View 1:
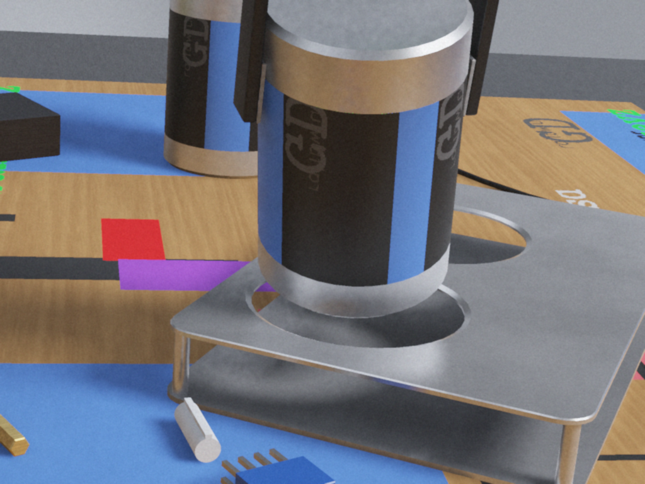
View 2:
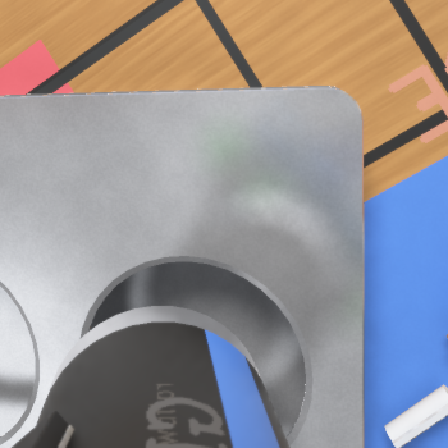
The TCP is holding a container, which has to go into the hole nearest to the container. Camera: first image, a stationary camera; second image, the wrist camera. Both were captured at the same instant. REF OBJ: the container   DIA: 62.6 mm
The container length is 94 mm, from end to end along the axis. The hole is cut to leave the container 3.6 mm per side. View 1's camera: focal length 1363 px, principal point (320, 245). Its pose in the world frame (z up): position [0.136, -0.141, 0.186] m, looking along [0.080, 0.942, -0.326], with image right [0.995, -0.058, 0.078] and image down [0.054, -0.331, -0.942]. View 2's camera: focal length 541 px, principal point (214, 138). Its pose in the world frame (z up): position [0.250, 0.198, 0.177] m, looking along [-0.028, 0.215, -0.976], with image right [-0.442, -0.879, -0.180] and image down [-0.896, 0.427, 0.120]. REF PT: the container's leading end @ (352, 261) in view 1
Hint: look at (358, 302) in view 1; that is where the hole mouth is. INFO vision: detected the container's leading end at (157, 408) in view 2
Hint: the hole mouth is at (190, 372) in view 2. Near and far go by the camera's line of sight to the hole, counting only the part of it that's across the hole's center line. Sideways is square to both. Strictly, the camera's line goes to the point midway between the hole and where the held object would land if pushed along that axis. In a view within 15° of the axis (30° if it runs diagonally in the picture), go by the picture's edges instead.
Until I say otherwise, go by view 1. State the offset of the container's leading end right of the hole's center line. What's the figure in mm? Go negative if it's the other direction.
-3.1

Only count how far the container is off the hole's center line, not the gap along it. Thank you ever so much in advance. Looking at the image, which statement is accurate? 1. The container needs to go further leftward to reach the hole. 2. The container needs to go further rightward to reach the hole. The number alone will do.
2

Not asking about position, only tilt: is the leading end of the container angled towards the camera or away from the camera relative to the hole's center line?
Away

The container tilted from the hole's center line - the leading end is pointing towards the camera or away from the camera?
Away

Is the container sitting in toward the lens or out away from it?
out

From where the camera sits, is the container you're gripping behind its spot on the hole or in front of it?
Behind

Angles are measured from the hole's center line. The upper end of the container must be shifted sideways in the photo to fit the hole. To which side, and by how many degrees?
Right, 1.7°

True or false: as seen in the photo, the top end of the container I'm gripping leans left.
True

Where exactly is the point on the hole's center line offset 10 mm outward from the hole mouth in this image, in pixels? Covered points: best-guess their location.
(361, 273)

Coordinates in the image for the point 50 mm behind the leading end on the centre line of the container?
(359, 132)

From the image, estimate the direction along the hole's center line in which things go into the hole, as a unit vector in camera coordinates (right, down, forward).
[-0.08, 0.94, 0.33]

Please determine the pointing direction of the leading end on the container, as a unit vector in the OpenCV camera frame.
[-0.03, 0.81, 0.59]

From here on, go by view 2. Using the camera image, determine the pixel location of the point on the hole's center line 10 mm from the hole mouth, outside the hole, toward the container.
(183, 390)

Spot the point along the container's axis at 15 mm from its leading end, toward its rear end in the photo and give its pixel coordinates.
(158, 439)

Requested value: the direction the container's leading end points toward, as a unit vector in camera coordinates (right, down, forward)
[-0.11, -0.05, 0.99]

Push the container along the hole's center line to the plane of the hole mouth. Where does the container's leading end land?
(167, 388)

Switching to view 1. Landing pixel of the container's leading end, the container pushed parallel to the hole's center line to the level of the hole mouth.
(349, 291)
